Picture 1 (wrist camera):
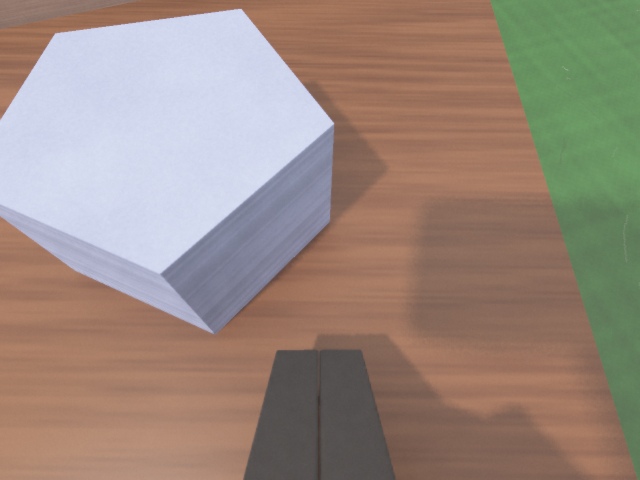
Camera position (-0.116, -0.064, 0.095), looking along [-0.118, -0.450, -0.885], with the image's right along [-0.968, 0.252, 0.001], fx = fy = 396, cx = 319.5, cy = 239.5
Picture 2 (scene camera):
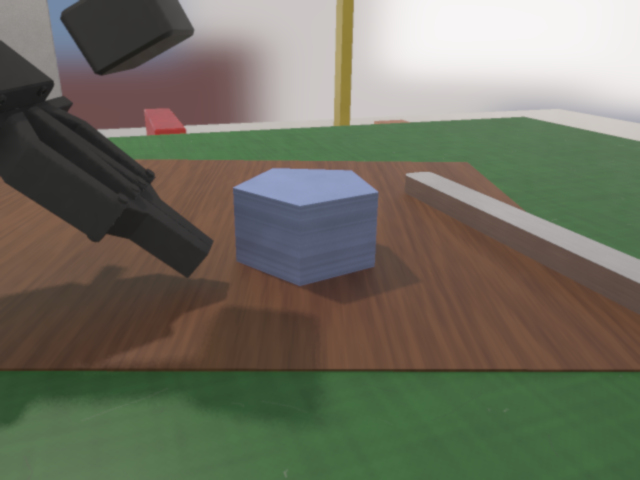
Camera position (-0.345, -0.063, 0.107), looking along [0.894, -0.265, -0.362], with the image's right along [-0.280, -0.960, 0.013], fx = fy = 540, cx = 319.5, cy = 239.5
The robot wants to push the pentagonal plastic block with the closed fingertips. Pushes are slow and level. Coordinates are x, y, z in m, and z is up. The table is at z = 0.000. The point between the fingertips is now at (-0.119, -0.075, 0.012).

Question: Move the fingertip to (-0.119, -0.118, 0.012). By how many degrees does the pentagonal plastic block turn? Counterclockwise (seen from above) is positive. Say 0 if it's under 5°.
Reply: 19

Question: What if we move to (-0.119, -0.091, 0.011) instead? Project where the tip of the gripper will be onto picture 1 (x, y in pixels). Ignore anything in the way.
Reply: (300, 307)
